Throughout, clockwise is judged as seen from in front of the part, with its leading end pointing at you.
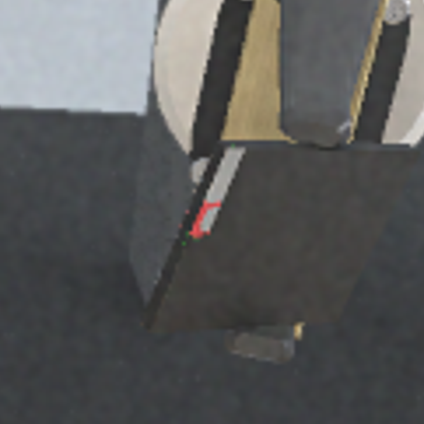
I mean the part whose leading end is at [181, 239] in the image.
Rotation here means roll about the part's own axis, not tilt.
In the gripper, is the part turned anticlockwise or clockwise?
clockwise
